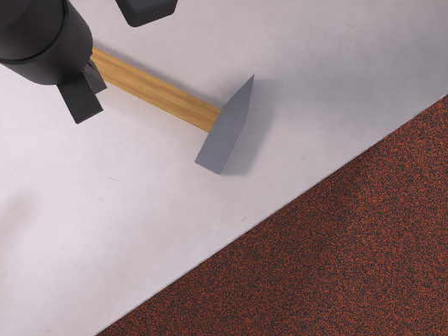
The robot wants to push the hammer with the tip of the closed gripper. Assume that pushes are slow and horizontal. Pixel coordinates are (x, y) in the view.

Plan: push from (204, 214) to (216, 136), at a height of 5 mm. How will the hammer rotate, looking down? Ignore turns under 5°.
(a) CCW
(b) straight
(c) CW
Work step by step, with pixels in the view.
In the view, it goes mostly up.
The center of mass is at (216, 125).
The push's line passes through the center of mass.
Pushing up, through the center of mass, slides it with almost no turn.
Answer: b
